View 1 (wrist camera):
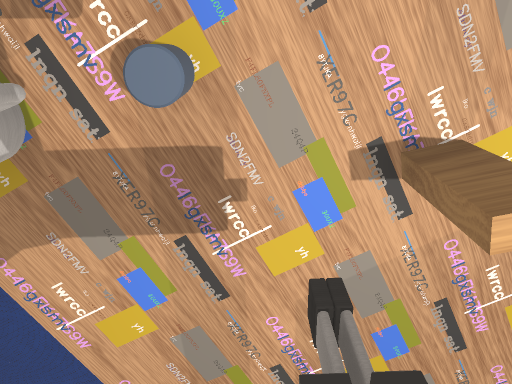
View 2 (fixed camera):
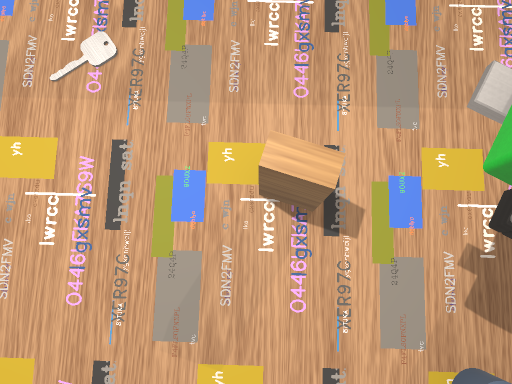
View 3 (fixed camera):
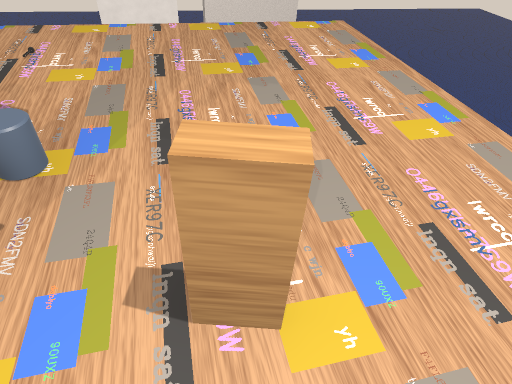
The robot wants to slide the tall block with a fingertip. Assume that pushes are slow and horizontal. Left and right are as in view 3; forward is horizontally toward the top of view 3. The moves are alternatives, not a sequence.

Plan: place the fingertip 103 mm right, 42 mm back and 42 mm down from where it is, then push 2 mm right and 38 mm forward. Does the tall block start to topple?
Yes.

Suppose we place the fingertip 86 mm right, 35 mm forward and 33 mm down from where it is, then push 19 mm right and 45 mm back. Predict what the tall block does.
It starts to tip over.

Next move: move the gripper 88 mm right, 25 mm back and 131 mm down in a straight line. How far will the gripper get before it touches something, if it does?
About 115 mm

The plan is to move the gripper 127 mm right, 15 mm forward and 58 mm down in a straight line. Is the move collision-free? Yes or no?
No
